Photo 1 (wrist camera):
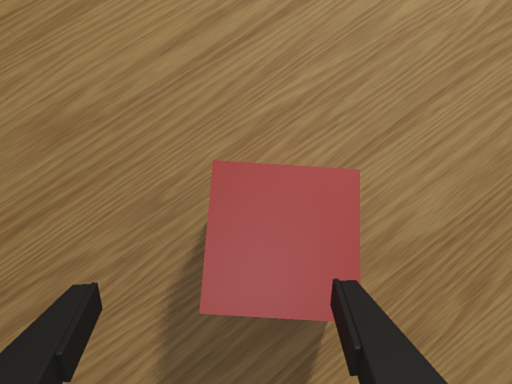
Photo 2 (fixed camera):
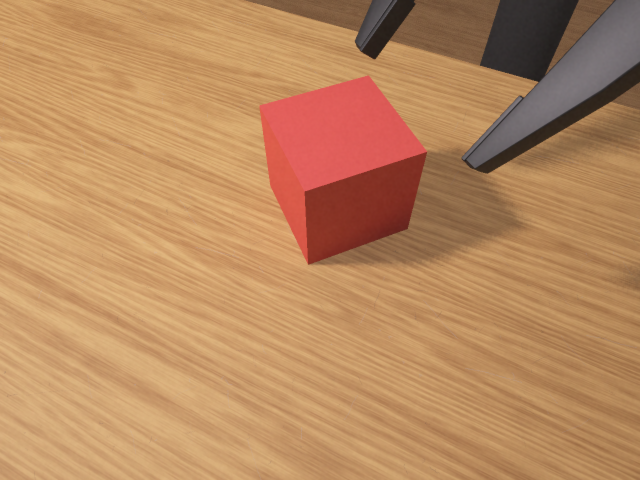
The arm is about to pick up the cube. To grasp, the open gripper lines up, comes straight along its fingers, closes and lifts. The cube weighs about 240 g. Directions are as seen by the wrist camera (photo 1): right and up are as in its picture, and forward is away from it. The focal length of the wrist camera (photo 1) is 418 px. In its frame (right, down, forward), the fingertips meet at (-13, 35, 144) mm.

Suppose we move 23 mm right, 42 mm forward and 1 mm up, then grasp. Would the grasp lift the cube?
Yes
